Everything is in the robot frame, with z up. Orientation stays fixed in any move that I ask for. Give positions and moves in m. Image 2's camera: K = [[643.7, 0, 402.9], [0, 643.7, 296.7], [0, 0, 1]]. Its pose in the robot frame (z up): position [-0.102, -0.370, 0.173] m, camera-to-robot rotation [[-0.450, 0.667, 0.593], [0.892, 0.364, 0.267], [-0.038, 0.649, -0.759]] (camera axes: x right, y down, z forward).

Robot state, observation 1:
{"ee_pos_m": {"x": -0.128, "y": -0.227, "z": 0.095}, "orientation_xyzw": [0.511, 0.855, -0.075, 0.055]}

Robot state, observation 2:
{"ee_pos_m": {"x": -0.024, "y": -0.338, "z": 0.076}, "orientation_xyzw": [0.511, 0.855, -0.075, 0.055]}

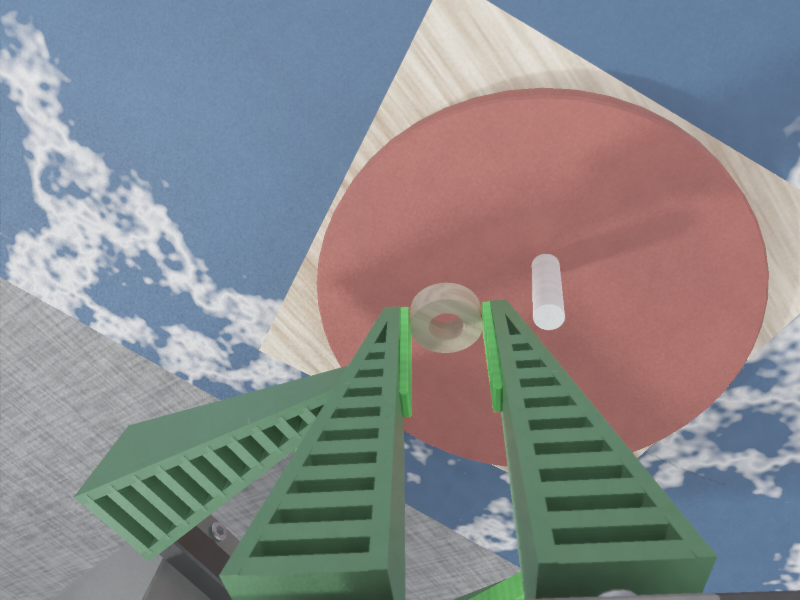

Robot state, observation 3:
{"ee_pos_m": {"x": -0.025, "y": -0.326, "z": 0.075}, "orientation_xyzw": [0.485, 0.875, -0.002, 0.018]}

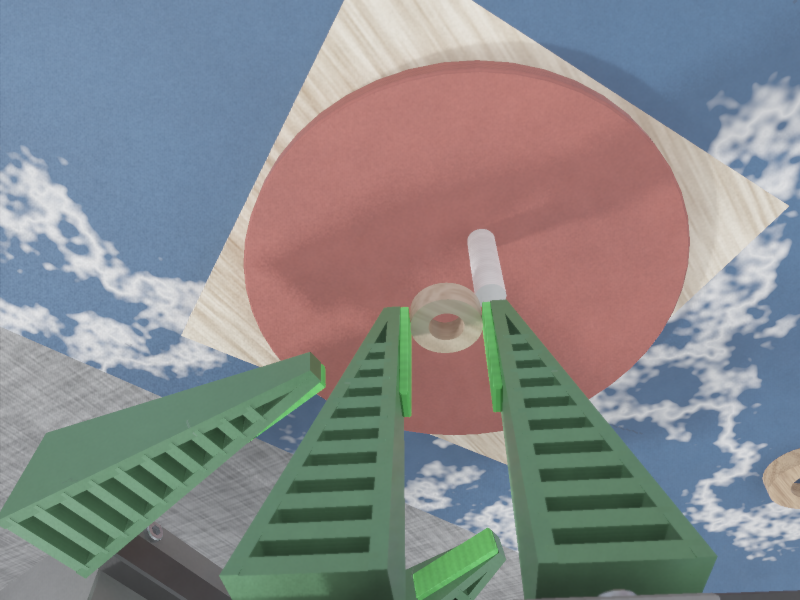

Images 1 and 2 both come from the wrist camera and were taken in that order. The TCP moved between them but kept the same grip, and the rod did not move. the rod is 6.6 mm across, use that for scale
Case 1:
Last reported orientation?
[0.485, 0.875, -0.002, 0.018]

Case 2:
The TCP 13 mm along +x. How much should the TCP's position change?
{"x": 0.013, "y": 0.000, "z": 0.000}

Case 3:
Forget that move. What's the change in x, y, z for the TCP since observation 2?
{"x": -0.001, "y": 0.012, "z": -0.001}

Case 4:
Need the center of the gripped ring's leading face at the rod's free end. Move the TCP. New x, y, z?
{"x": -0.030, "y": -0.318, "z": 0.071}
